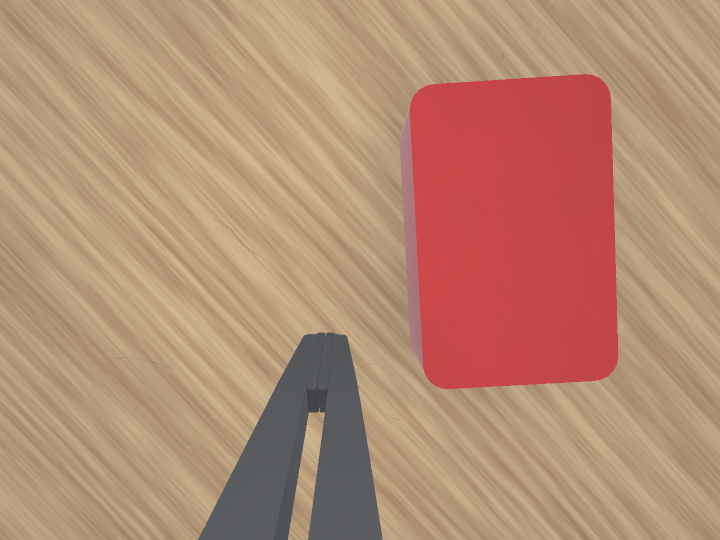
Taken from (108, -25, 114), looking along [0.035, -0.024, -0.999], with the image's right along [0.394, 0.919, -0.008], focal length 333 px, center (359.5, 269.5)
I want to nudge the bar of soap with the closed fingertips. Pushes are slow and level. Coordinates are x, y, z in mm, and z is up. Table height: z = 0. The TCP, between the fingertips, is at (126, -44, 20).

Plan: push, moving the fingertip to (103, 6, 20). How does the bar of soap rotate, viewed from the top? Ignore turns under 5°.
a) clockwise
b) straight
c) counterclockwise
a

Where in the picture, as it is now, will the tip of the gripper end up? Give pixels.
(459, 196)

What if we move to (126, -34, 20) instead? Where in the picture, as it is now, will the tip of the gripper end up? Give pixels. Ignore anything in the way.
(359, 330)

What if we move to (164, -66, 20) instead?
(310, 488)
